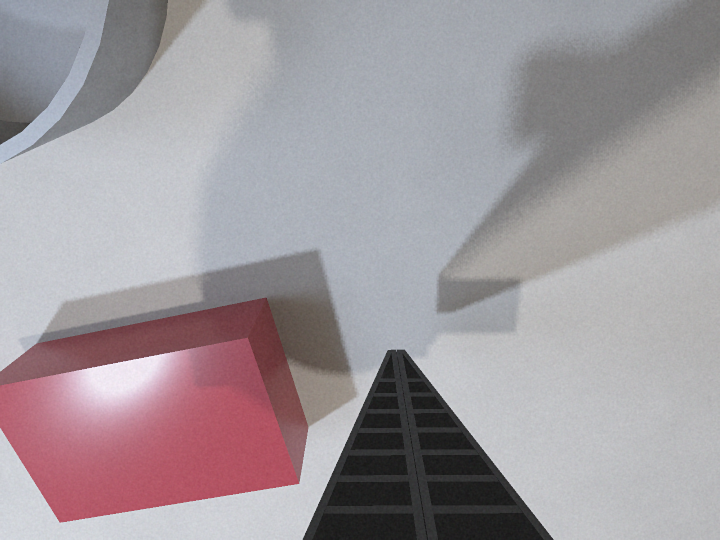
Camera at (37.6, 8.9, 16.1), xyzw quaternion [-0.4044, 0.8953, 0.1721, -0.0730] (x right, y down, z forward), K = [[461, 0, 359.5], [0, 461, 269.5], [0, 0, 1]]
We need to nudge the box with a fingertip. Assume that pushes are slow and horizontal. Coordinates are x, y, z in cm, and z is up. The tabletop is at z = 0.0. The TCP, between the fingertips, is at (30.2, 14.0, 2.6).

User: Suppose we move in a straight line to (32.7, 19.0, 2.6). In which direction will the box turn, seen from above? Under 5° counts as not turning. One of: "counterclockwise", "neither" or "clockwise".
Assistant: neither

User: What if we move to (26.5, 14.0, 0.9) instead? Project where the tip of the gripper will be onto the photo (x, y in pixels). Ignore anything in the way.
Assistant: (453, 404)
